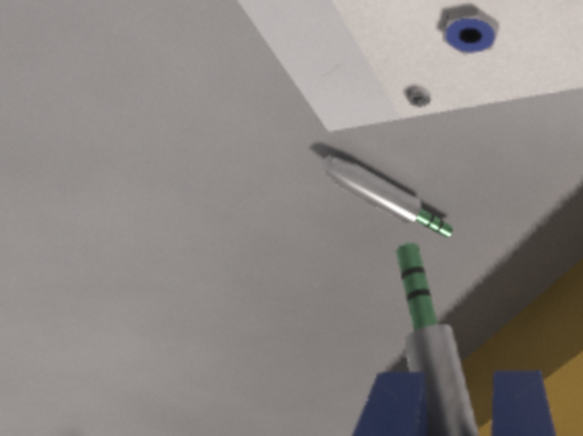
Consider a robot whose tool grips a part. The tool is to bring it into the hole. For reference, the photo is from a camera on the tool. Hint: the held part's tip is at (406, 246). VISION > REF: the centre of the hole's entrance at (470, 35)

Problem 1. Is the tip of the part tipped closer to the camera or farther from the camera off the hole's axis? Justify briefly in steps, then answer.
If it were straight, the part would be seen about 59° from end-on
It's seen about 65° from end-on
Its back end leans 65 - 59 = 6° farther from the camera, so its tip points closer to the camera
So: Closer

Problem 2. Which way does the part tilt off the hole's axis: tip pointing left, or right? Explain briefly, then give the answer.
Tip at (406, 246)
20 mm back along its center line: (437, 376)
If it were straight, that would be at (395, 375)
The difference has a component of 41.9 px right
At about 7.4 px/mm, that's 41.9 / 7.4 = 5.7 mm
Its back end leans asin(5.7 / 20) = 17° that way, so its tip points left
So: Left

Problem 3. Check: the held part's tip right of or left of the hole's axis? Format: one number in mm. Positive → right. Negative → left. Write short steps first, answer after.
Tip at (406, 246), hole at (470, 35)
Gap along the axis ≈ 35.9 mm
Pushed straight in, it lands at (422, 64)
Its miss has a component of 46.0 px left
Scale that way ≈ 5.93 px/mm
Offset = 46.0 / 5.93 = 7.8 mm
So: -7.8

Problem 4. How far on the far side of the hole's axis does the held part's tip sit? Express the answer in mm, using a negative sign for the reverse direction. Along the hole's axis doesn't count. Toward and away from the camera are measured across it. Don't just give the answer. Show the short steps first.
Tip at (406, 246), hole at (470, 35)
Gap along the axis ≈ 35.9 mm
Pushed straight in, it lands at (422, 64)
Its miss has a component of 32.2 px farther from the camera
Scale that way ≈ 3.94 px/mm
Offset = 32.2 / 3.94 = 8.2 mm
So: 8.2
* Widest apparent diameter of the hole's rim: 24 px
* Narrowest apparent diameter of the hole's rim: 16 px
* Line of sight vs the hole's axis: 47 deg
